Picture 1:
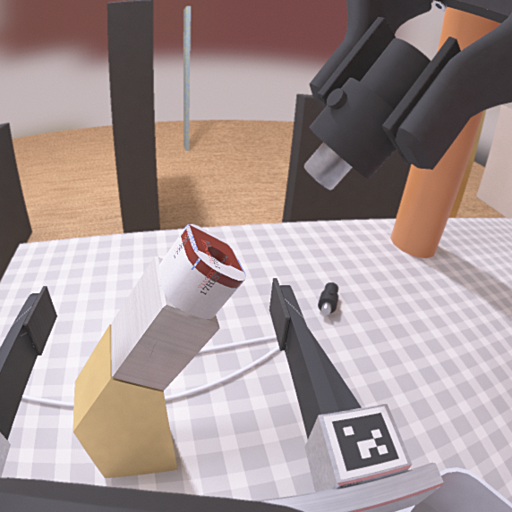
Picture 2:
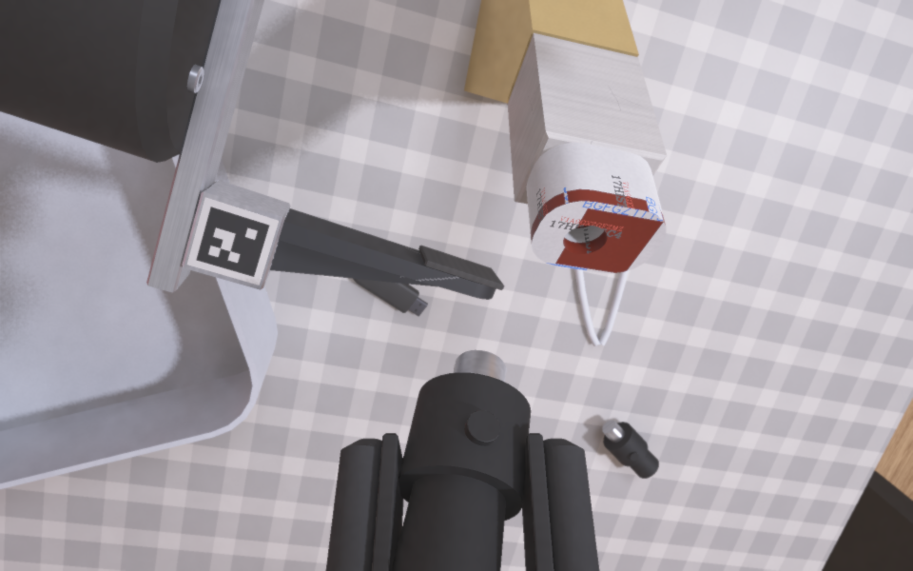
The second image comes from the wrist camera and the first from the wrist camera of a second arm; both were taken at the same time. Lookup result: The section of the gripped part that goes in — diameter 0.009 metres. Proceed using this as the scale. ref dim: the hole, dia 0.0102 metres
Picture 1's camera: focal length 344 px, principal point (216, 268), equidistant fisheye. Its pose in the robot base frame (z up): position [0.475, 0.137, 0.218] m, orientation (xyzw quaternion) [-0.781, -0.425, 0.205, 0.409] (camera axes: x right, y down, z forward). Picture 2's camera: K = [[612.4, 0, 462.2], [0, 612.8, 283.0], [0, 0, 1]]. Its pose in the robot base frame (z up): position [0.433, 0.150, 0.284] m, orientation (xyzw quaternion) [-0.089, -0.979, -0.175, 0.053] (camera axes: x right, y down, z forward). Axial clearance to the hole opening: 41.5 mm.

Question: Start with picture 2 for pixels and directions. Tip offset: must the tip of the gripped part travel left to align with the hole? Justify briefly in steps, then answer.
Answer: Leading end at (480, 365), hole at (585, 240)
Gap along the axis ≈ 41.5 mm
Pushed straight in, it lands at (477, 193)
Its miss has a component of 102.6 px left
Scale that way ≈ 4.52 px/mm
Offset = 102.6 / 4.52 = 22.7 mm
So: No
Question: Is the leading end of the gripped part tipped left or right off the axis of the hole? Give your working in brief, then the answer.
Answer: Leading end at (480, 365)
30 mm back along its center line: (451, 539)
If it were straight, that would be at (484, 549)
The difference has a component of 28.6 px left
At about 7.01 px/mm, that's 28.6 / 7.01 = 4.1 mm
Its rear end leans asin(4.1 / 30) = 8° that way, so its leading end points right
So: Right
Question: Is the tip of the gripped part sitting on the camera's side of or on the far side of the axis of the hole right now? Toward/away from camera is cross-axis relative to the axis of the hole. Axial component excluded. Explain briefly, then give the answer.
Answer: Picture 2: leading end at (480, 365), hole at (585, 240)
Picture 1: leading end at (317, 177), hole at (219, 255)
Let g be the gap along the axis, d the offset away from picture 2's camera, and s the offset to the right in picture 2
s ≈ -22.7 mm
In picture 2 it looks 18.3 mm out along the axis: 0.77 g + 0.64 d + 0.06 s = 18.3
In picture 1 it looks 7.2 mm across the axis (right is positive): 0.59 d - 0.81 s = 7.2
Solving: g = 41.3 mm, d = -19.0 mm
So: Camera's side
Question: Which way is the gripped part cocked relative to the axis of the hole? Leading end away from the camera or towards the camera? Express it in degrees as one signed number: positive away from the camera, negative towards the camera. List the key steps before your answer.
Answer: If it were straight, the gripped part would be seen about 61° from end-on
It's seen about 54° from end-on
Its rear end leans 61 - 54 = 7° towards the camera, so its leading end points away from the camera
So: 7
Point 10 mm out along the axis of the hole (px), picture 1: (236, 234)
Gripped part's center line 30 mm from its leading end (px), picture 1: (397, 85)
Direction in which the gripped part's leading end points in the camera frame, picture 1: [-0.54, 0.65, 0.54]
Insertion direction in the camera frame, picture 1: [-0.57, 0.73, 0.37]
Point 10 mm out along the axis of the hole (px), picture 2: (590, 274)
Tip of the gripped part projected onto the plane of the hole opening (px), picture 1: (218, 299)
